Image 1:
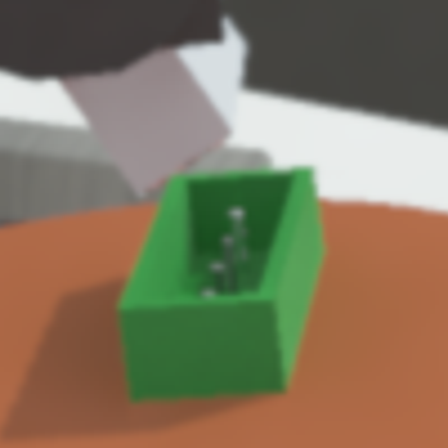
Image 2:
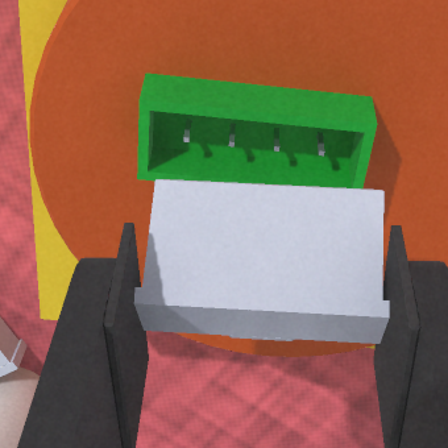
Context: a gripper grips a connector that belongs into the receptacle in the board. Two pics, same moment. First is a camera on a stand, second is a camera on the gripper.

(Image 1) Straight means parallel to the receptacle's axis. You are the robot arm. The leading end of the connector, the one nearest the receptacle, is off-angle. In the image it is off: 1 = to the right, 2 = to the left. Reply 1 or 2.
1

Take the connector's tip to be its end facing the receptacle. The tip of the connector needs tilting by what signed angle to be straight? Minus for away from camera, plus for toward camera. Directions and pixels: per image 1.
-5°

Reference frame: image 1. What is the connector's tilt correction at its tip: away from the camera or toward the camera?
The tip needs 5° away from the camera.

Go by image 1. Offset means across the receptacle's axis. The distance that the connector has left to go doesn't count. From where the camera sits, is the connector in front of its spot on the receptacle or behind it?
in front

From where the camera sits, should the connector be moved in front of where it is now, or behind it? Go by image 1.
behind

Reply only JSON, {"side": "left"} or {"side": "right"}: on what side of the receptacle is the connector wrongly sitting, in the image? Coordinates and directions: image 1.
{"side": "left"}

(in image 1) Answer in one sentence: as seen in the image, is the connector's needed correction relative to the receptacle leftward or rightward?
Its needed correction is rightward.
